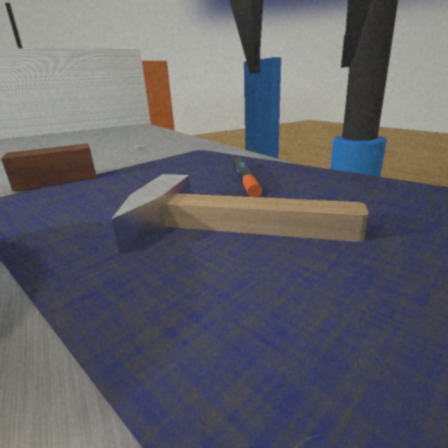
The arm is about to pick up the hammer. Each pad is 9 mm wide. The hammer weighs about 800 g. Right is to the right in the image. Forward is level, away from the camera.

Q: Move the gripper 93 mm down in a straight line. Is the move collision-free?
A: Yes.
